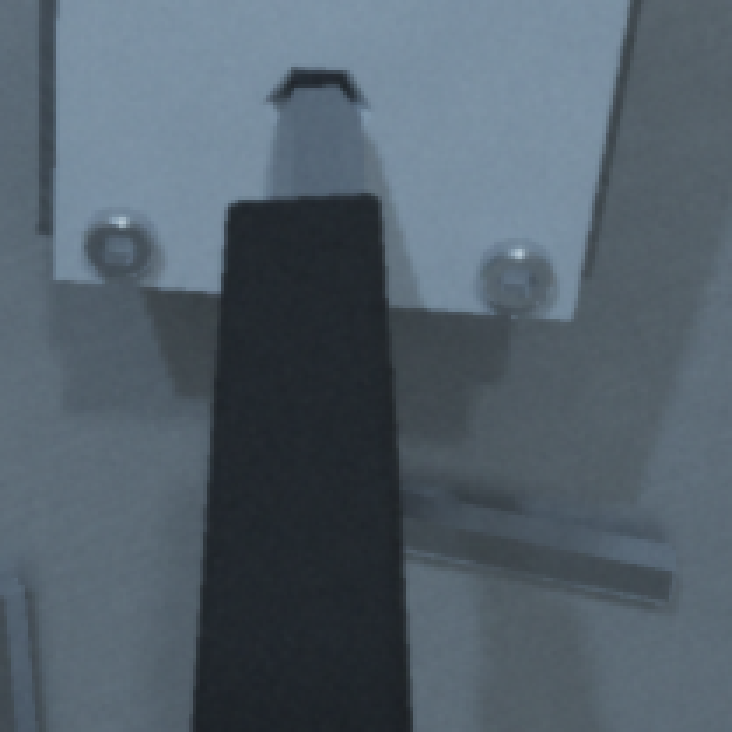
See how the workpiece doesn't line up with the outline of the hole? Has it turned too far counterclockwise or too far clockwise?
counterclockwise

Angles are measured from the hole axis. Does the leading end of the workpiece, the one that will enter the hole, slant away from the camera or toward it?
away

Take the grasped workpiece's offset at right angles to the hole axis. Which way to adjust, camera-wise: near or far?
Far.
